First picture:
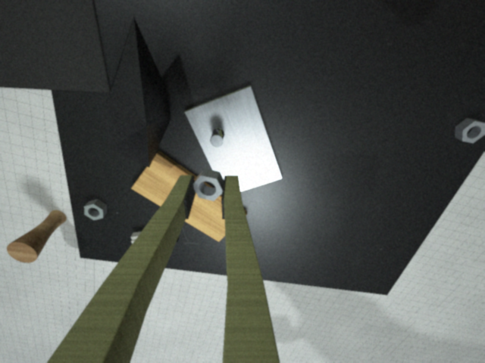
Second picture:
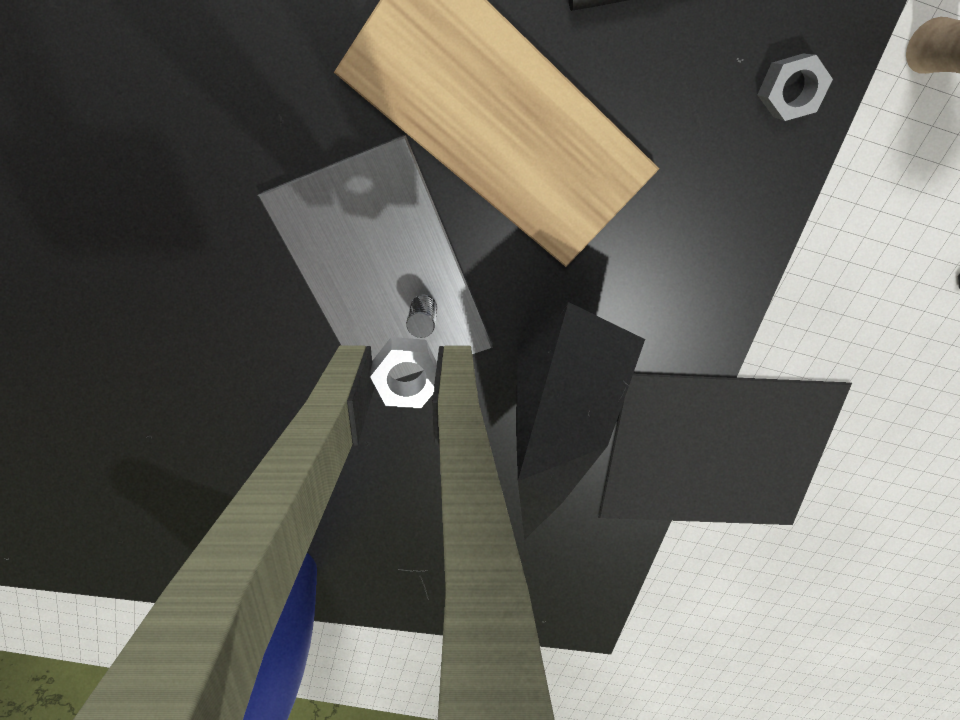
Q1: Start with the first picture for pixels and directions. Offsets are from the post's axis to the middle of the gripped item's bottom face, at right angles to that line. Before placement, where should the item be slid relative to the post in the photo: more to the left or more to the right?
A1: It should be slid more to the left.
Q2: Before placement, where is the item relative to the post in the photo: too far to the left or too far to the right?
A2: It's too far to the right.
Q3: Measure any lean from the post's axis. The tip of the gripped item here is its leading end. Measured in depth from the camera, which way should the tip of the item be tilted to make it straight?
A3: Away from the camera
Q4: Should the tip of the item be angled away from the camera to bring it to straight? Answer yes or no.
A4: yes
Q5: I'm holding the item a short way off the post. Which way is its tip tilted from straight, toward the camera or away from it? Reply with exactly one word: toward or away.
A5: toward
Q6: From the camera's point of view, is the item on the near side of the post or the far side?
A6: The far side.
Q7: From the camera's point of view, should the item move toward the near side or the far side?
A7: Toward the near side.
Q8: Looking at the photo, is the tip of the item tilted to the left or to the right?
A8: To the right.
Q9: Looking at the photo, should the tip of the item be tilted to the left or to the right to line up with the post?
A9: To the left.
